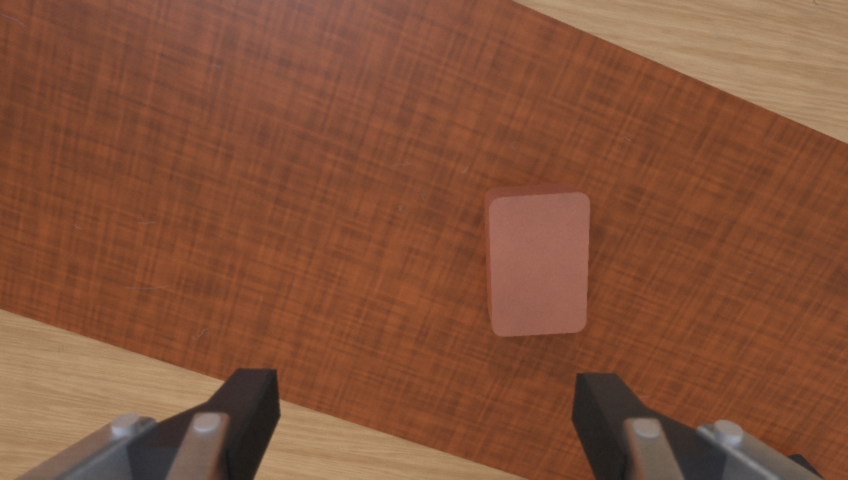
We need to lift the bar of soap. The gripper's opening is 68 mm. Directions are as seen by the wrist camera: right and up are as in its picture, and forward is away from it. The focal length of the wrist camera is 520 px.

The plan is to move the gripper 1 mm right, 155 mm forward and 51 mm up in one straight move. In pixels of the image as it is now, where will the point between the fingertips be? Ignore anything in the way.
(427, 211)

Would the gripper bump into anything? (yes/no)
yes
